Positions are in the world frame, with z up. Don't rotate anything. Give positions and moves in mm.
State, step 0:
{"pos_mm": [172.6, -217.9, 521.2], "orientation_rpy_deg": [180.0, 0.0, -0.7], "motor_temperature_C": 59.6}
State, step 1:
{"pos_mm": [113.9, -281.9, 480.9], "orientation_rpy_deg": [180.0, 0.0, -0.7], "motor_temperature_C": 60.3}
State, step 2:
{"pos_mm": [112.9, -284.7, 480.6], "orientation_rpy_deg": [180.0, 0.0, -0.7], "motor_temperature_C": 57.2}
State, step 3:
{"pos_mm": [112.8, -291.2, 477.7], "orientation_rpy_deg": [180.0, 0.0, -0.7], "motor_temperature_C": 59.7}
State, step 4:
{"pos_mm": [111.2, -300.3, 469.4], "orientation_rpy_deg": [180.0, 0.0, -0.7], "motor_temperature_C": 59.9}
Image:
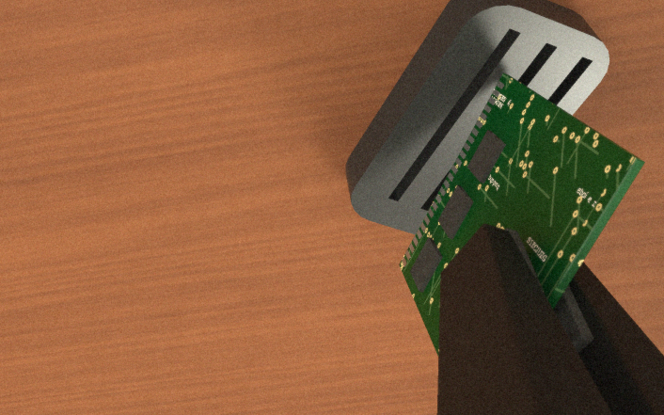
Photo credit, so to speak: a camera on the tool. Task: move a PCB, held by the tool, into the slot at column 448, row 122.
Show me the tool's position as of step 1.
[113.9, -281.9, 480.9]
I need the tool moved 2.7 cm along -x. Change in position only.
[-27.0, 0.0, 0.0]
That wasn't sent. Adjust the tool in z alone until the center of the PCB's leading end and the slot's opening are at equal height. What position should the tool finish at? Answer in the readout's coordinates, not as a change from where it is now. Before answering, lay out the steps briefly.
Now at [111.2, -300.3, 469.4]
Move by [0.0, 0.0, -8.4]
x: 111.2 + 0.0 = 111.2
y: -300.3 + 0.0 = -300.3
z: 469.4 - 8.4 = 461.0
Final answer: [111.2, -300.3, 461.0]
